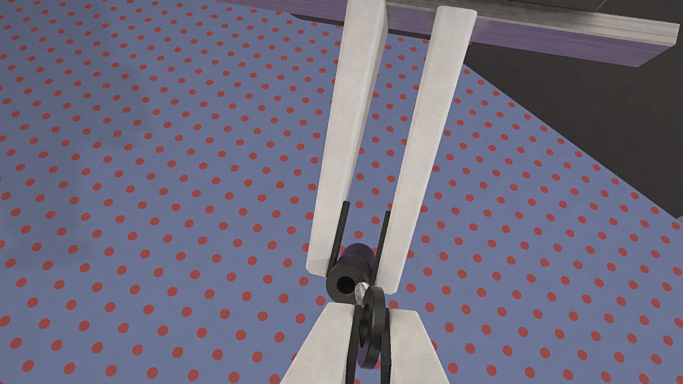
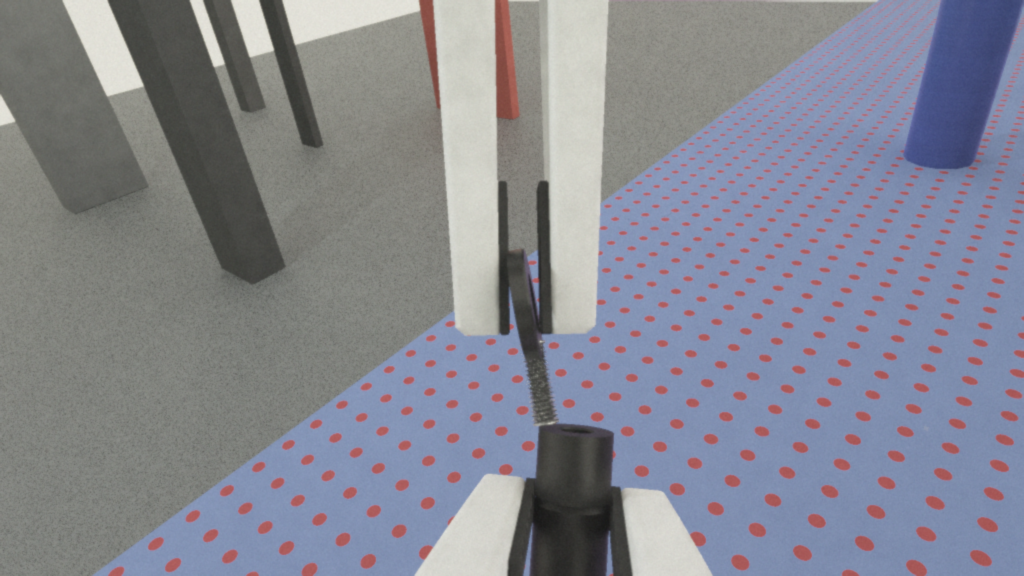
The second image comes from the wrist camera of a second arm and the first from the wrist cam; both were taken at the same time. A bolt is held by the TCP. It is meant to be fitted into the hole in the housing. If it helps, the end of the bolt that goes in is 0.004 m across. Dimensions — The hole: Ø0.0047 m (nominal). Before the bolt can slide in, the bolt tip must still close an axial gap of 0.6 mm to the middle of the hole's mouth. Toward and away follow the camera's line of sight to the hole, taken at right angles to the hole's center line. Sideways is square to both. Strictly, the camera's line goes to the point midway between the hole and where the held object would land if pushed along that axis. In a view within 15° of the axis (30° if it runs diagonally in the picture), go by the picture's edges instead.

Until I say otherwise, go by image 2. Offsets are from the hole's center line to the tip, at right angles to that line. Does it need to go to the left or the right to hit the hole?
right
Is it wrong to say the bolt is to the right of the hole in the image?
Yes
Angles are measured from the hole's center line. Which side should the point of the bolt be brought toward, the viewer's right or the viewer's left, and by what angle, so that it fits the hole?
The viewer's left, 14°
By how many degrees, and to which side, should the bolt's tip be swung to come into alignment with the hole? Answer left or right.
14 degrees, left
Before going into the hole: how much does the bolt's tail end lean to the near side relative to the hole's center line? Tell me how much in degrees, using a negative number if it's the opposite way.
-3
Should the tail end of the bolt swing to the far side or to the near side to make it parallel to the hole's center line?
Near side
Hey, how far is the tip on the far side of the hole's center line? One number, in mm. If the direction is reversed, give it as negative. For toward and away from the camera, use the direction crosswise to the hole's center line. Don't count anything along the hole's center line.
-0.5
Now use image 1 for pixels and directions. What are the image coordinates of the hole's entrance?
(345, 285)
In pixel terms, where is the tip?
(362, 288)
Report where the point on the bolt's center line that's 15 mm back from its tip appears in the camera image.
(368, 320)
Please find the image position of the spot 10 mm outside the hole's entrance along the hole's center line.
(338, 301)
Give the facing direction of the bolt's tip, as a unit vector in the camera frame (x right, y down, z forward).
[-0.03, -0.21, 0.98]
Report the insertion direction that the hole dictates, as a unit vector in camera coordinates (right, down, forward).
[0.19, -0.12, 0.97]
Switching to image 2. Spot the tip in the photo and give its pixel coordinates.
(546, 423)
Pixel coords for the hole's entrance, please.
(576, 430)
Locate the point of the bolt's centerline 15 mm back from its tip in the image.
(528, 320)
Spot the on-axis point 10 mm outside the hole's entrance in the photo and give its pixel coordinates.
(580, 359)
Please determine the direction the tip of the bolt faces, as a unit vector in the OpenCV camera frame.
[0.16, 0.98, -0.14]
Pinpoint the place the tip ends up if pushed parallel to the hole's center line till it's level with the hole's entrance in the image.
(545, 428)
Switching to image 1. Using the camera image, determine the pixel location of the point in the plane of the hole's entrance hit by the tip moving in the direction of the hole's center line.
(362, 288)
